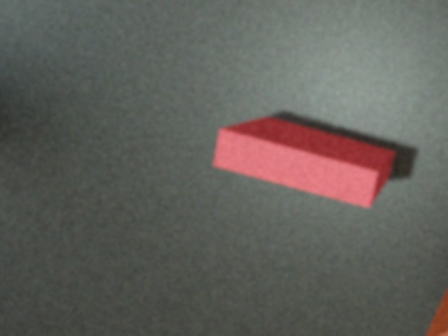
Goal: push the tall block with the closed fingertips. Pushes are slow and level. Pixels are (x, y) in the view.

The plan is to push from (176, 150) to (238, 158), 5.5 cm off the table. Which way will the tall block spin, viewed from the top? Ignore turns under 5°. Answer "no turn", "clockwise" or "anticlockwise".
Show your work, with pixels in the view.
In the view, it goes mostly right.
The center of mass is at (313, 158). Projected to the push's height, it's at (301, 165).
The push's line passes through the center of mass.
Pushing right, through the center of mass, slides it with almost no turn.
Answer: no turn
